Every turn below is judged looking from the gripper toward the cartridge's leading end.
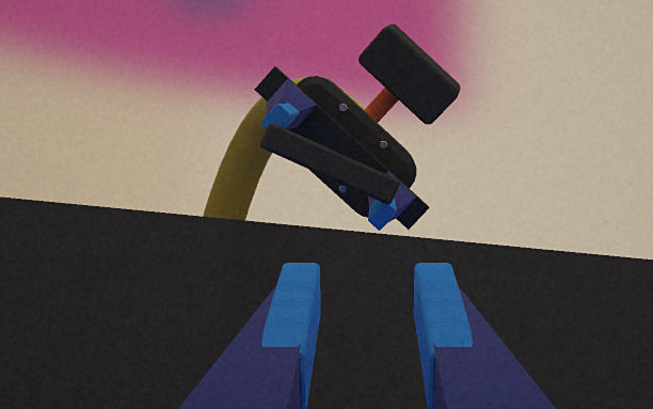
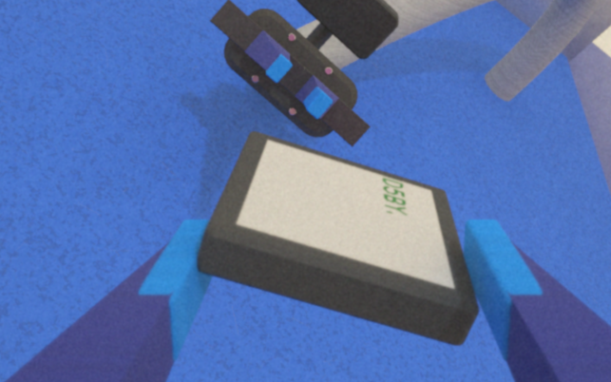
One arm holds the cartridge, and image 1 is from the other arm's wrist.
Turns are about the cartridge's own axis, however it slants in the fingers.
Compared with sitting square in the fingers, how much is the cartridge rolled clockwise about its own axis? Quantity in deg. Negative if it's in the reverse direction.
18.0
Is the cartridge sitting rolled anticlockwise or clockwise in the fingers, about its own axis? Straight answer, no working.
clockwise
